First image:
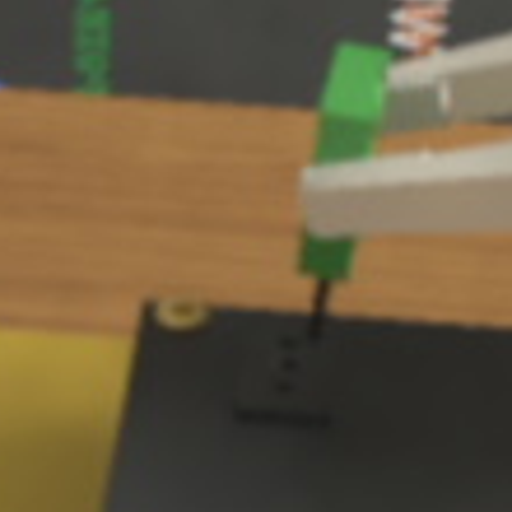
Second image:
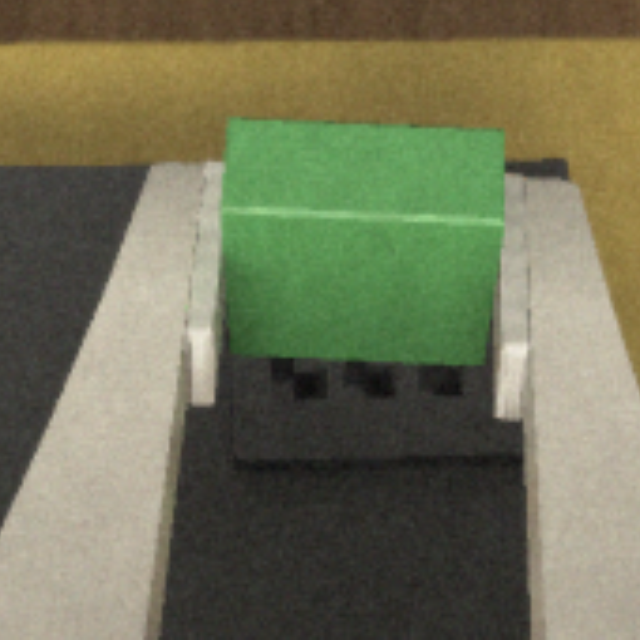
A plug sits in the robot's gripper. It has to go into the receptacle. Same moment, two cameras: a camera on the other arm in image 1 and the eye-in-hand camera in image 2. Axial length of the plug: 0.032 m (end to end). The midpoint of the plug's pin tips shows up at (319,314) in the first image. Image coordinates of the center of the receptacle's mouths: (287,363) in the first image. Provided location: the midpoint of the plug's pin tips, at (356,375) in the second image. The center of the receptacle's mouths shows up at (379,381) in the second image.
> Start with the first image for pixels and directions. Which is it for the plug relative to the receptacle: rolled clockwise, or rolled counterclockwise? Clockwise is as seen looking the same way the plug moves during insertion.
Clockwise
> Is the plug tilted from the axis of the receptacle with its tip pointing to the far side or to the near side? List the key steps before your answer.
If it were straight, the plug would be seen about 59° from end-on
It's seen about 56° from end-on
Its rear end leans 59 - 56 = 3° to the near side, so its tip points to the far side
Answer: Far side
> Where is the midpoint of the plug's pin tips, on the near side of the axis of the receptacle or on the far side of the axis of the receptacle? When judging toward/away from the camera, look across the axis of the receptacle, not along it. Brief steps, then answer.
The first image: tip at (319,314), receptacle at (287,363)
The second image: tip at (356,375), receptacle at (379,381)
Let g be the gap along the axis, d the offset away from the first image's camera, and s the offset to the right in the first image
s ≈ 3.4 mm
In the first image it looks 6.1 mm out along the axis: 0.85 g + 0.53 d = 6.1
In the second image it looks -1.6 mm across the axis (right is positive): 0.97 d + 0.25 s = -1.6
Solving: g = 8.8 mm, d = -2.5 mm
Answer: Near side
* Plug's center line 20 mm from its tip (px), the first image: (341,171)
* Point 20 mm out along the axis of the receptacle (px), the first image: (297,219)
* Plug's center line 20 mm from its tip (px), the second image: (361,255)
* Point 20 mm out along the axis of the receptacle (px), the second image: (405,252)
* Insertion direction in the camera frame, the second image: [-0.07, 0.64, 0.76]
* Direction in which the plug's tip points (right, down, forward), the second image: [-0.01, 0.60, 0.80]
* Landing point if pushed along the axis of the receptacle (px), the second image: (346,427)
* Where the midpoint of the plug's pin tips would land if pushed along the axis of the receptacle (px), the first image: (314,376)
